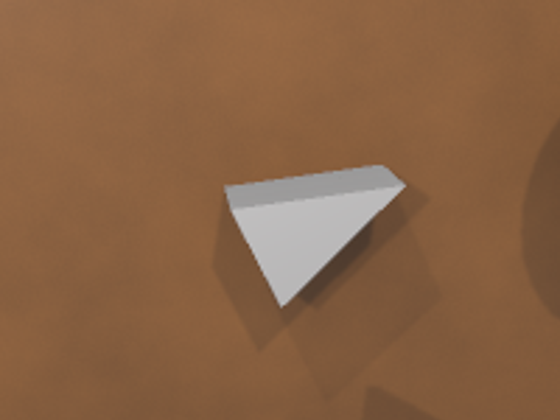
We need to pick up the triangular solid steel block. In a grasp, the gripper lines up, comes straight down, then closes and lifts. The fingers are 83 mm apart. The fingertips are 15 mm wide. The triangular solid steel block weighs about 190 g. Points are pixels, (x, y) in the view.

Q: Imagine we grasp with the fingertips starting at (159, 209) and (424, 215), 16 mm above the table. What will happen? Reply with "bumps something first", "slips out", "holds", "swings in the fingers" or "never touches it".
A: holds
